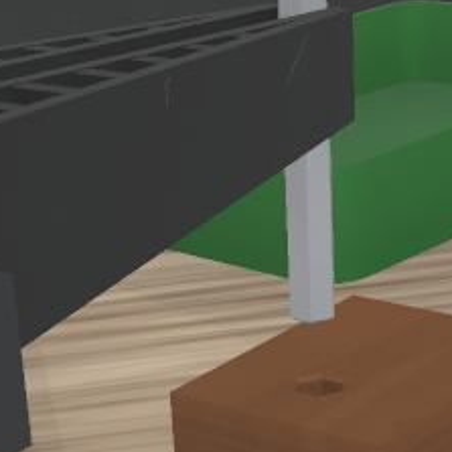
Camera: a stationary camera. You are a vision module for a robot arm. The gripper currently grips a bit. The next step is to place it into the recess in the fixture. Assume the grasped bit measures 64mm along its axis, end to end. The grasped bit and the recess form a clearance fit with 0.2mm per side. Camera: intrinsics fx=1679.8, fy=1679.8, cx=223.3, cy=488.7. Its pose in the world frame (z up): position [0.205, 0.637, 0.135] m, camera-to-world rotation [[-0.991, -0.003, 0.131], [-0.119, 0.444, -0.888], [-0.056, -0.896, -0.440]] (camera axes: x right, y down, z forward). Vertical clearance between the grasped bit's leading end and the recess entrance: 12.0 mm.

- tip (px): (313, 316)
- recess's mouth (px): (319, 384)
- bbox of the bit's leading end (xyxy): [294, 309, 331, 323]
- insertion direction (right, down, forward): [0.06, 0.90, 0.44]
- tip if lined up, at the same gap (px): (317, 317)
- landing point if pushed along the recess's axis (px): (315, 383)
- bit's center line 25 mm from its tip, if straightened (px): (307, 168)
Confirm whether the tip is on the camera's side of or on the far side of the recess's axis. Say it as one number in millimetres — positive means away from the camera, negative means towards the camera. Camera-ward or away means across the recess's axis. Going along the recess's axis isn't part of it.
1
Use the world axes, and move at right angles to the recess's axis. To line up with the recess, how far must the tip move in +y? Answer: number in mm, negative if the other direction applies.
0
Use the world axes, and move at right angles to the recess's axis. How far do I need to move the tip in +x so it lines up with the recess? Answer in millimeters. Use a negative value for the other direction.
-1
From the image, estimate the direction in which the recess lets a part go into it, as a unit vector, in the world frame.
[0.00, 0.00, -1.00]
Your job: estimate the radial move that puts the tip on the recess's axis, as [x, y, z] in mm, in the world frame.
[-0.8, 0.5, 0.0]
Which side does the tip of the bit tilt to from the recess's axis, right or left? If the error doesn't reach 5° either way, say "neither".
neither
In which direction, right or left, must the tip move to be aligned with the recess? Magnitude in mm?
1 mm right
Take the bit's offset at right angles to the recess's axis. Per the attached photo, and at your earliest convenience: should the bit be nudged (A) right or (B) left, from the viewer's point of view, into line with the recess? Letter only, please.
A
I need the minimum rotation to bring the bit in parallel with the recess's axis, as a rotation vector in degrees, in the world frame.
[0, 0, 0]
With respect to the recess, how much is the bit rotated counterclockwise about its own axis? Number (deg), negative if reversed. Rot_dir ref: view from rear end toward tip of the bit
1
